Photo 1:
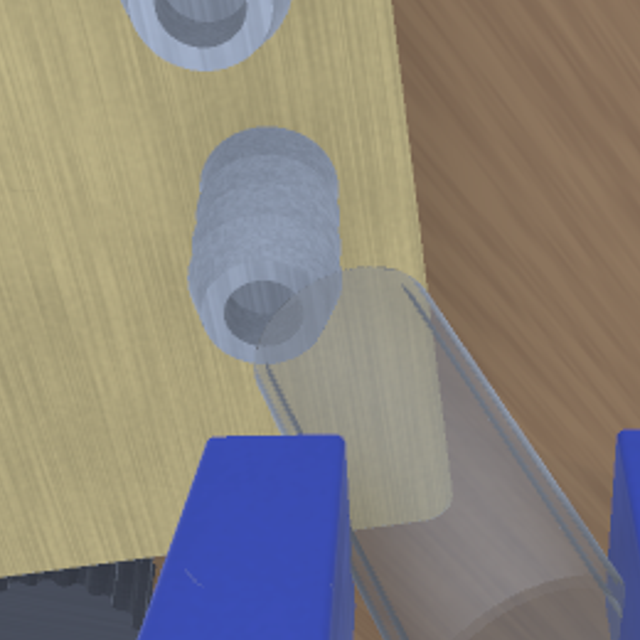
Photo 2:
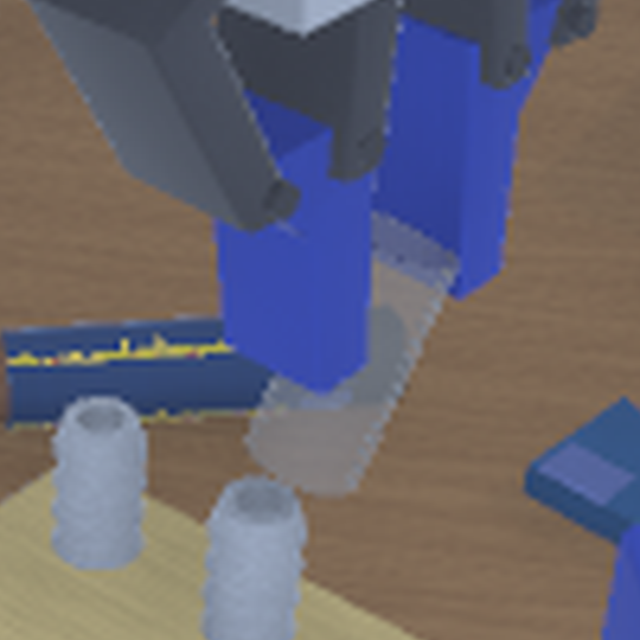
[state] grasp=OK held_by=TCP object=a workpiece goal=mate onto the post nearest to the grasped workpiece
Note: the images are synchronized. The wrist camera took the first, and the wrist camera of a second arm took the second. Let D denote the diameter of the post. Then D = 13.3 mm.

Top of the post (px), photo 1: (264, 314)
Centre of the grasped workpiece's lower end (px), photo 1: (345, 342)
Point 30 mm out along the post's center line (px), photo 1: (252, 568)
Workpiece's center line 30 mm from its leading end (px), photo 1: (504, 616)
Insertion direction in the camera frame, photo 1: [-0.10, -0.54, 0.83]
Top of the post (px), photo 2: (259, 500)
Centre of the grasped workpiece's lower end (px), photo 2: (300, 463)
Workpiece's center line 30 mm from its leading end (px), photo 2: (389, 267)
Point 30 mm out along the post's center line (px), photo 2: (275, 309)
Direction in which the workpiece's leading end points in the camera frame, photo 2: [-0.33, 0.86, 0.39]
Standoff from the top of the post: 3.3 mm
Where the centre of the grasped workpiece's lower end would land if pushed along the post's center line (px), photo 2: (298, 483)
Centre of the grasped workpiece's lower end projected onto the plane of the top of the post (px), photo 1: (344, 320)

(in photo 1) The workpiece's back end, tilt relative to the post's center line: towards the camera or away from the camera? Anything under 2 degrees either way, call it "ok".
Away

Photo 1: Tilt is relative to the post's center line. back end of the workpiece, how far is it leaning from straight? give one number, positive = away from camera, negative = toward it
+6°

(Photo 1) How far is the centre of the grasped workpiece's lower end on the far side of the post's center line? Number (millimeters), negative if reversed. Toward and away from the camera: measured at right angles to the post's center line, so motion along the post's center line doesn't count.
0.6

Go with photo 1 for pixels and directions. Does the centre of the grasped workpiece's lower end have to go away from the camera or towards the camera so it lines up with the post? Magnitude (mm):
Towards, 0.6 mm

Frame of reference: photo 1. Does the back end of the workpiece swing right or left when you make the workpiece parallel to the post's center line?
Left

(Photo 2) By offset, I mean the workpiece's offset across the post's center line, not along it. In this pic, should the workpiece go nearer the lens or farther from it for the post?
Nearer

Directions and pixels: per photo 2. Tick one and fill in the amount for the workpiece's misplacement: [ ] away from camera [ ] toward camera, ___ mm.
Away from camera, 4.5 mm
